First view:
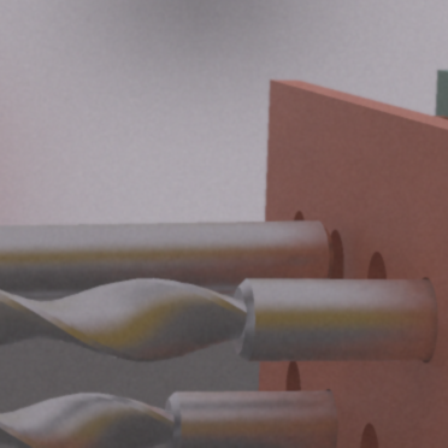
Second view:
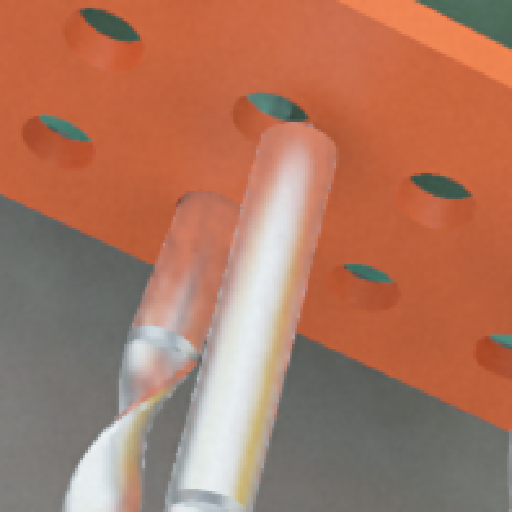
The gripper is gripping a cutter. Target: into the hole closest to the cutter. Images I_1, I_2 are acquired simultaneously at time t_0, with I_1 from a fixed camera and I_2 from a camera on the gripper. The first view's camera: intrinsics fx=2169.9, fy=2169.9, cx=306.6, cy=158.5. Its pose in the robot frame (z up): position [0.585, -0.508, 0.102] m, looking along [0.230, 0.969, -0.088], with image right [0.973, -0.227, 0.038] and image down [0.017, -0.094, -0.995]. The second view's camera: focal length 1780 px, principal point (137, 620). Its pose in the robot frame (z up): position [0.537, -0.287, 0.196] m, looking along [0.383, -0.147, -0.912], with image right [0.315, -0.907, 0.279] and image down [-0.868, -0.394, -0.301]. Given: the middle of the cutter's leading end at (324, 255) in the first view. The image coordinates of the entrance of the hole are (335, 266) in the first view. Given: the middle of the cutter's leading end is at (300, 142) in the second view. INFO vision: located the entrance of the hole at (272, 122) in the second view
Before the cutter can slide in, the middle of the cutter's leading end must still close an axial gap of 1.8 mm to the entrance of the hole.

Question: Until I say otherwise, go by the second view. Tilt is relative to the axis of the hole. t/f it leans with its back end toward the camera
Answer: false
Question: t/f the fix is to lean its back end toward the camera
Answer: true
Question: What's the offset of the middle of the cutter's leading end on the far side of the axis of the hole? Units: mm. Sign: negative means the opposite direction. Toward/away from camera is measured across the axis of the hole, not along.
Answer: -1.0
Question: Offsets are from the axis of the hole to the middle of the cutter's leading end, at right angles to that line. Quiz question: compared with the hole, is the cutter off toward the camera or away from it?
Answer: Toward it
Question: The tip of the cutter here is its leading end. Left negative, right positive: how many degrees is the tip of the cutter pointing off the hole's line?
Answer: -5°
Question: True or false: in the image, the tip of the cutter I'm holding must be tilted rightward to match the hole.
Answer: True
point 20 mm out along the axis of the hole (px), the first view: (133, 265)
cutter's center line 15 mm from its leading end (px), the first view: (174, 258)
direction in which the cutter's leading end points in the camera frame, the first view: [0.95, -0.01, 0.32]
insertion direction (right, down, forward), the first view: [0.97, 0.02, 0.23]
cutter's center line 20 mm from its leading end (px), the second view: (249, 343)
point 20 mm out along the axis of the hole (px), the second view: (201, 309)
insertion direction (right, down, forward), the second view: [0.32, -0.87, 0.38]
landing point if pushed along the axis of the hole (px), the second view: (305, 126)
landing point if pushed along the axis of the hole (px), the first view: (342, 255)
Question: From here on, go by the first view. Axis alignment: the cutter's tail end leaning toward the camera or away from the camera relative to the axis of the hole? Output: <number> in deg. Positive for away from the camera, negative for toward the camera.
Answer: -5
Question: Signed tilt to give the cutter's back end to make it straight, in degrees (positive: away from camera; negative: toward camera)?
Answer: +5°
